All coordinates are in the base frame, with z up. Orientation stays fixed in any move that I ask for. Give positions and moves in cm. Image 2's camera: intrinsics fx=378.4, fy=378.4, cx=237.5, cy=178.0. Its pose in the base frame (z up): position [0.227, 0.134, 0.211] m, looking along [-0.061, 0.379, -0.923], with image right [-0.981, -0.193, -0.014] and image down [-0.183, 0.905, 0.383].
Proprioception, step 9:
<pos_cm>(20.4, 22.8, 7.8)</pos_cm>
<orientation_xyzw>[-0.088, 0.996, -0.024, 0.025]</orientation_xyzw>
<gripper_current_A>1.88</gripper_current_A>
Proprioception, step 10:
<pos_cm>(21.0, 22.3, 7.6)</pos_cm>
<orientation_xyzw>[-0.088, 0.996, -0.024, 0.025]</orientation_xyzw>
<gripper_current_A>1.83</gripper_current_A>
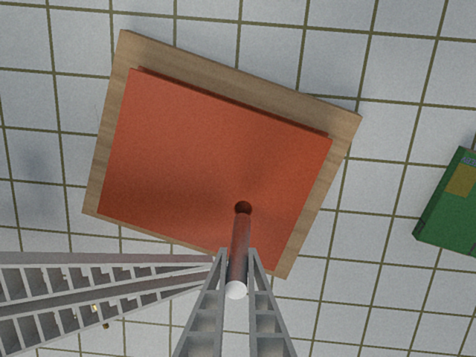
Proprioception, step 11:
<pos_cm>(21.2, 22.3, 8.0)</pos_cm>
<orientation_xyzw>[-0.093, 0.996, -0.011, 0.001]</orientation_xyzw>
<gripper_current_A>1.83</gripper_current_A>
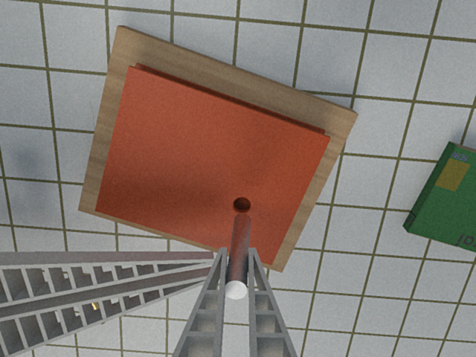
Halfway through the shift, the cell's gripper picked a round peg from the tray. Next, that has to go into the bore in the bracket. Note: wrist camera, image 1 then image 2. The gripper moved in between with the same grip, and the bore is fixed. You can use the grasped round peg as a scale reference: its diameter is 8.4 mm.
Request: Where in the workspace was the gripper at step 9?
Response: (20.4, 22.8, 7.8)
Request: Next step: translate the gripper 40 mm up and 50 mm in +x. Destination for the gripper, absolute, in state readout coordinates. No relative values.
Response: (26.2, 22.3, 12.0)
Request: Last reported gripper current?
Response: 1.83 A
